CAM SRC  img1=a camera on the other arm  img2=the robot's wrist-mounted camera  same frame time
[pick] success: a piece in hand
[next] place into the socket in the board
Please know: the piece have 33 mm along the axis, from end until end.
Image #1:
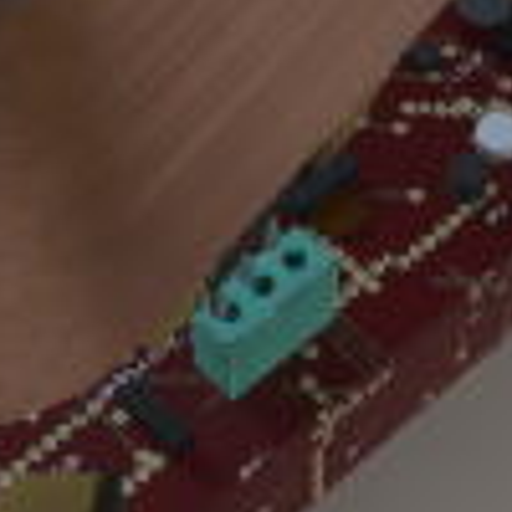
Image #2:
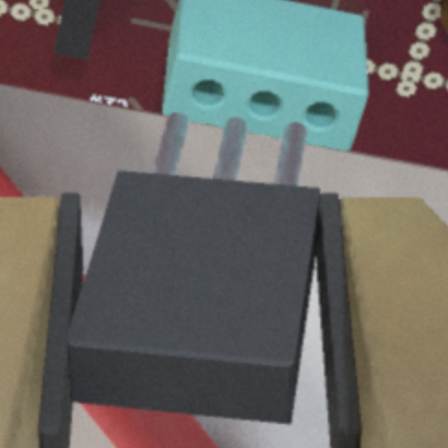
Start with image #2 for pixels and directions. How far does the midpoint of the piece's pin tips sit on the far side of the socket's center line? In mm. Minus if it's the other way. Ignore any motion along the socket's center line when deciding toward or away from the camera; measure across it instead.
-0.7
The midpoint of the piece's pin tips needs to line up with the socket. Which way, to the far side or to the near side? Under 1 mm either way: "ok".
ok
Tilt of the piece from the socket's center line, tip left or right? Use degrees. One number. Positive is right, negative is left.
6
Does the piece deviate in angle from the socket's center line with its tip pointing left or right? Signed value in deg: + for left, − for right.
-6
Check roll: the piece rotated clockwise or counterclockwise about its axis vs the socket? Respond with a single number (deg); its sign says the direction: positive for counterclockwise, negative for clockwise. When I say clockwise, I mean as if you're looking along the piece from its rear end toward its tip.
12
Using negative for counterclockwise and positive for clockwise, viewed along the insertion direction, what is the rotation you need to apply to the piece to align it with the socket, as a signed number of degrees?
+12°
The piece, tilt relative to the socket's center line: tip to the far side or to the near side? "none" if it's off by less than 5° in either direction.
none
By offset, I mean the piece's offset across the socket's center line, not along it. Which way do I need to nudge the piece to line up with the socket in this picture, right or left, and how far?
Right, 2.4 mm
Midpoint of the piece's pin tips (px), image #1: [245, 276]
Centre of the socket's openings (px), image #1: [264, 284]
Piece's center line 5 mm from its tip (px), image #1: [240, 255]
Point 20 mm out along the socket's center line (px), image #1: [259, 185]
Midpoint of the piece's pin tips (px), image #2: [236, 126]
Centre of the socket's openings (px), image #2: [264, 105]
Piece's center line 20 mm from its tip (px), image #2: [203, 274]
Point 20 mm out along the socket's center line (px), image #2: [261, 251]
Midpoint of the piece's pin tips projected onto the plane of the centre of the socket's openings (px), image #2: [237, 98]
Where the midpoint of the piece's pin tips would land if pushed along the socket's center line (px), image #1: [247, 296]
